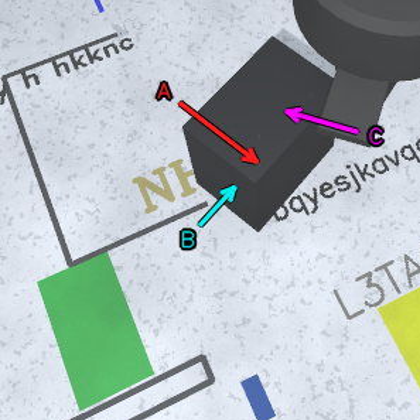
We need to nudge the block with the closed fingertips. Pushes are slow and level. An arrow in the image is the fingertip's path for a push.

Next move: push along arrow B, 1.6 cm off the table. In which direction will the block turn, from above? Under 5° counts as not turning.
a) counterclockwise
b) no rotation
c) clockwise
b
